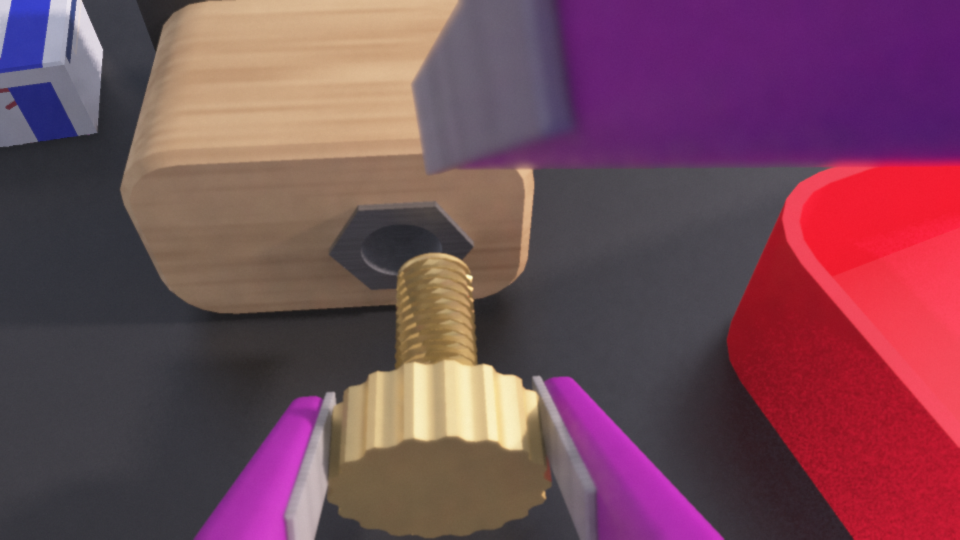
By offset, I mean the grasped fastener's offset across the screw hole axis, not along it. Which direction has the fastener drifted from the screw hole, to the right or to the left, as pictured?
It has drifted to the right.

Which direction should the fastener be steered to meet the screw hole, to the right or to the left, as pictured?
It should be steered to the left.

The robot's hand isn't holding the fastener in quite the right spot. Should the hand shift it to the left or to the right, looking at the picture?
It should shift it to the left.

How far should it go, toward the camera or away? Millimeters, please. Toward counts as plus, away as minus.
-4 mm

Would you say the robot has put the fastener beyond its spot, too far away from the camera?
No

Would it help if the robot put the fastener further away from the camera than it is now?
Yes

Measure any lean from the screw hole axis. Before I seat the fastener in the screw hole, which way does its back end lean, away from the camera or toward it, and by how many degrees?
Toward the camera, by 3 degrees.

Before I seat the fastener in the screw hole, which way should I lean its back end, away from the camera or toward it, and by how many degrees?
Away from the camera, by 3 degrees.
